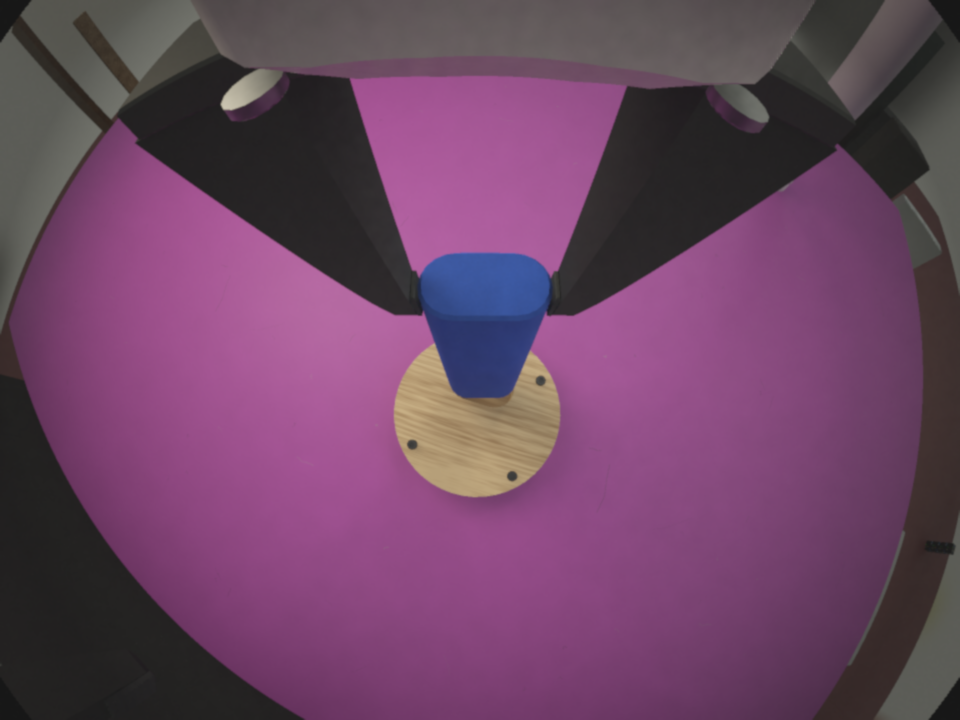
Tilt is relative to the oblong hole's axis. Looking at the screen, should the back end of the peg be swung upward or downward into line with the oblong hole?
downward
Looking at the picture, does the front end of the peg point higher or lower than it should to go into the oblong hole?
lower
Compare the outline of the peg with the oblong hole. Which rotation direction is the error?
Counterclockwise
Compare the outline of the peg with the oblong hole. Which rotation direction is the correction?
Clockwise
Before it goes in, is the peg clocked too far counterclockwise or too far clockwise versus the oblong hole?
counterclockwise
